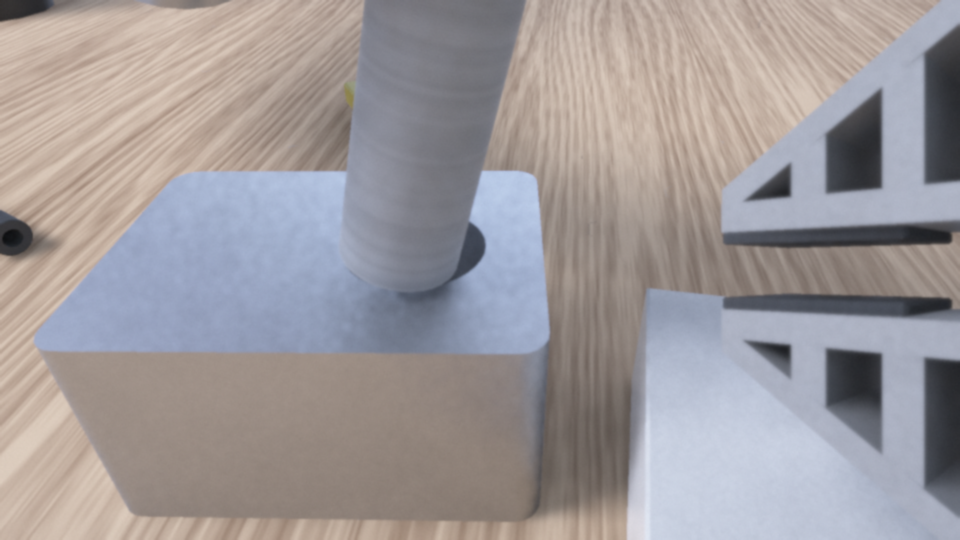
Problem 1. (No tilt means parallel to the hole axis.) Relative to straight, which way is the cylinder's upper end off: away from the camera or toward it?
Its upper end is off toward the camera.
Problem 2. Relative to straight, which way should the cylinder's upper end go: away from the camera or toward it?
Its upper end should go away from the camera.
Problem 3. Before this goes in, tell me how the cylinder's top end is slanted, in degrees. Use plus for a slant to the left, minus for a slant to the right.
-13°
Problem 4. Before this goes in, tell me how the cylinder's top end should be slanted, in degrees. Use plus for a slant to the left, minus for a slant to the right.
+13°
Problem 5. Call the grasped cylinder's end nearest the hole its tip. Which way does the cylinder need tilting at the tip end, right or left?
Right
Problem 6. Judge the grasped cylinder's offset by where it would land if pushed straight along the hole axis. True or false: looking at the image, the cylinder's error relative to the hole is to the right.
False
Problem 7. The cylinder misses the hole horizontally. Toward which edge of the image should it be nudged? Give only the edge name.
right
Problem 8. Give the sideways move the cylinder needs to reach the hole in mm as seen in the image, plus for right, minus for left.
+2.7 mm
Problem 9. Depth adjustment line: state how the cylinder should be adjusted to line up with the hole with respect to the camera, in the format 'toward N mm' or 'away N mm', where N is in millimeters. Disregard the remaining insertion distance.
away 6.0 mm
